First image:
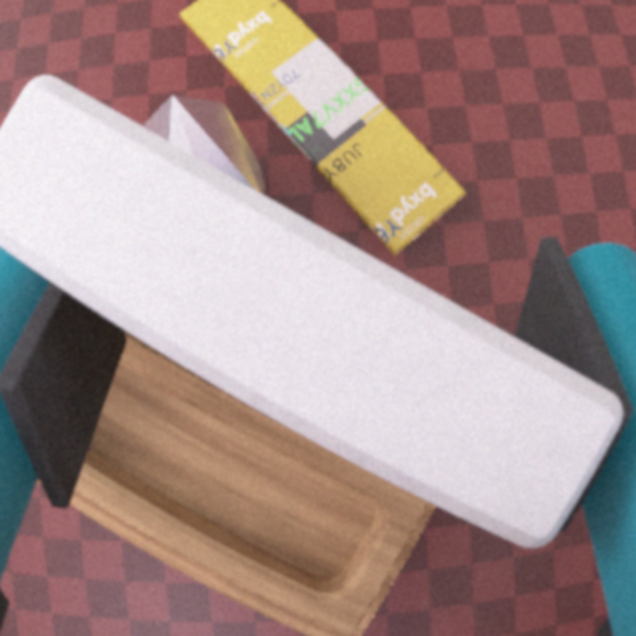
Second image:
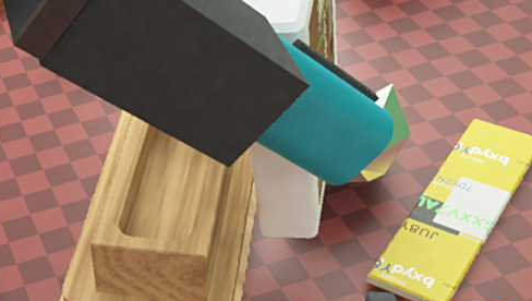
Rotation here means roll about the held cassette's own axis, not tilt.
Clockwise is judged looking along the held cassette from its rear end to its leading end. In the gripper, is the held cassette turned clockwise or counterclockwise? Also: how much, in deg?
Clockwise, 27 degrees
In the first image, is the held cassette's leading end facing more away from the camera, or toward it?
Away
